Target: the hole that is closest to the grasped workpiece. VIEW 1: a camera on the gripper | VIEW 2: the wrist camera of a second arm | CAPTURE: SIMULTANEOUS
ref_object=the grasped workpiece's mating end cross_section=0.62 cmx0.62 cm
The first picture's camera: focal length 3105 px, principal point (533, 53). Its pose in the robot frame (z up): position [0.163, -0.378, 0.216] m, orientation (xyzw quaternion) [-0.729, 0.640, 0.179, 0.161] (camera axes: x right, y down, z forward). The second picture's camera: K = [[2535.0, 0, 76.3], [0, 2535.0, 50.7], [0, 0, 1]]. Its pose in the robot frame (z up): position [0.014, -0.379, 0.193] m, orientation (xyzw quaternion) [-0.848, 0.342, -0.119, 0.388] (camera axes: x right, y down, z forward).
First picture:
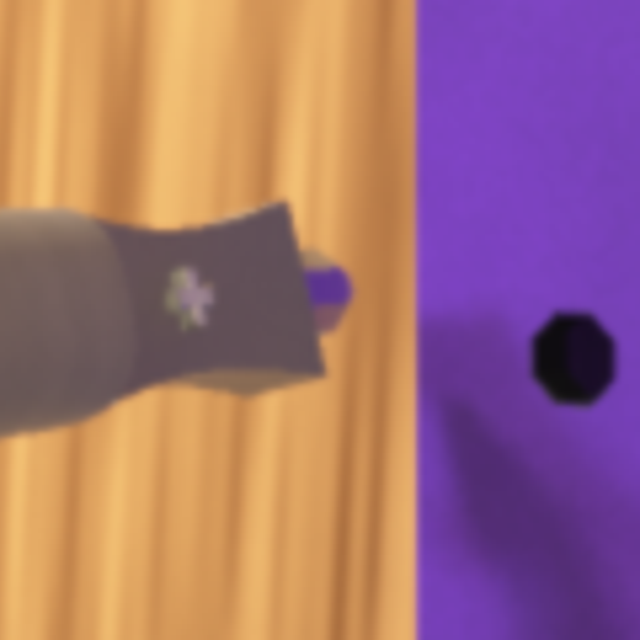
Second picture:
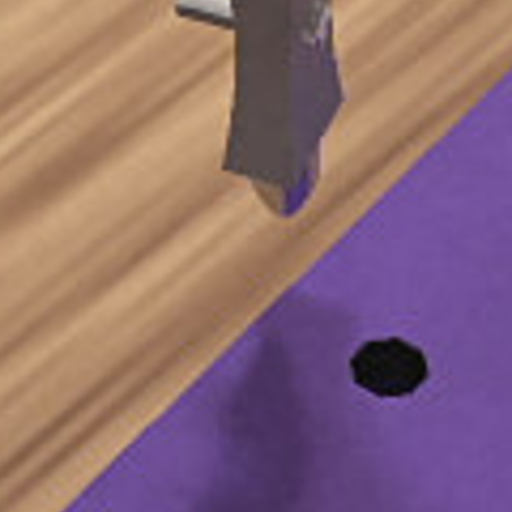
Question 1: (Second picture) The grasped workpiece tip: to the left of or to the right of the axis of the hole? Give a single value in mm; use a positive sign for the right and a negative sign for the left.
-9.8
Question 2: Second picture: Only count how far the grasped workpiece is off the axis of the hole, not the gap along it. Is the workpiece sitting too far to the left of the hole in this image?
Yes
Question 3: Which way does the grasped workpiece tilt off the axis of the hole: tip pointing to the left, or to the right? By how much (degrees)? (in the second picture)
0.5° left
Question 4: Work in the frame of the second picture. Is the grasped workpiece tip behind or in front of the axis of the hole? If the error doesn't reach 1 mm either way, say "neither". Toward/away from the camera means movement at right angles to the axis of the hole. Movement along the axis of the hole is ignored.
Behind
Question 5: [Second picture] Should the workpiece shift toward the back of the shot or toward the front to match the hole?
Toward the front
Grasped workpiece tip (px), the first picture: (338, 291)
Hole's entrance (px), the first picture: (573, 358)
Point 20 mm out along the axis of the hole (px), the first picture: (436, 383)
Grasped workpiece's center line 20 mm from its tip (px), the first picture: (183, 306)
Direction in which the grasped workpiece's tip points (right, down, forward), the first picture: [0.47, 0.02, 0.88]
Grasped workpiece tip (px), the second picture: (283, 207)
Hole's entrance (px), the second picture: (389, 367)
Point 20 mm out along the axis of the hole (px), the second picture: (393, 214)
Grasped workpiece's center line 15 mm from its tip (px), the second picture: (283, 88)
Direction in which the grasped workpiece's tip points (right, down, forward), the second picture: [0.05, 0.75, 0.66]
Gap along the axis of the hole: 7.3 mm
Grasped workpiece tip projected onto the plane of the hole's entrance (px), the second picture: (284, 261)
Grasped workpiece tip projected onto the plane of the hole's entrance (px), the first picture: (389, 285)
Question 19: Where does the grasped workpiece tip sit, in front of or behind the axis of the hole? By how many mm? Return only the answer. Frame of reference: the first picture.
14.5 mm behind
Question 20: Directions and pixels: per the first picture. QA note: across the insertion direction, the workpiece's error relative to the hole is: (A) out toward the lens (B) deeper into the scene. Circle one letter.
B
